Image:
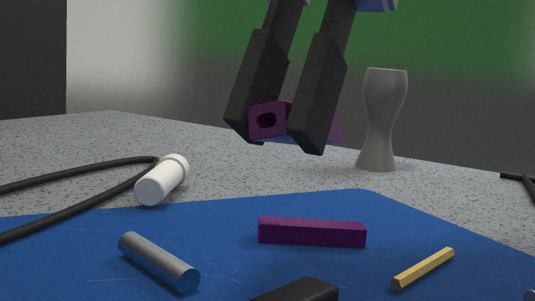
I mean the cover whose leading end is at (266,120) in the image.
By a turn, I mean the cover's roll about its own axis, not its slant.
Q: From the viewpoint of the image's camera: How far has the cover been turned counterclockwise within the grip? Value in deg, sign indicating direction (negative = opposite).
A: 17.0
